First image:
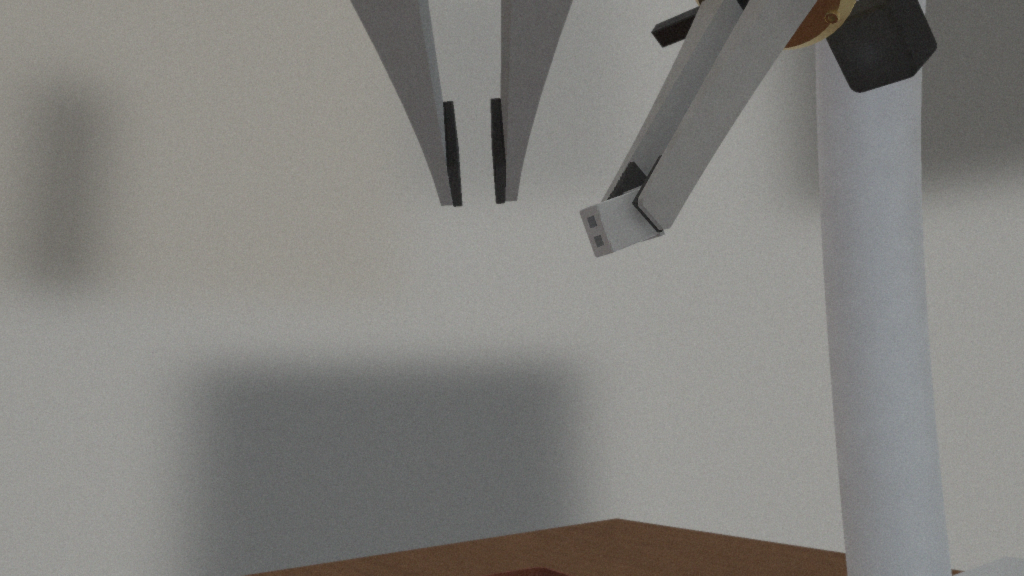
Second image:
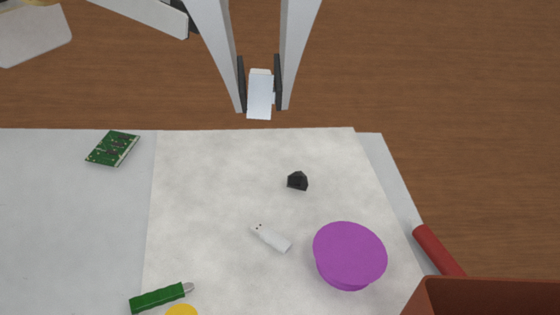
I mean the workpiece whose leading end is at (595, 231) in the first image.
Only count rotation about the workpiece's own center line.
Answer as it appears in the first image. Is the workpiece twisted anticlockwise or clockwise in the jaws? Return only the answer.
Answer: Anticlockwise
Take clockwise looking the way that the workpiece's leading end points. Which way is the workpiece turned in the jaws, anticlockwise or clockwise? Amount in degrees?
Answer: 8 degrees clockwise
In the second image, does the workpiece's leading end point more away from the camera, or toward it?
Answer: Away
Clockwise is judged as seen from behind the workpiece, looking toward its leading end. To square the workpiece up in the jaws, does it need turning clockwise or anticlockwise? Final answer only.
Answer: Anticlockwise
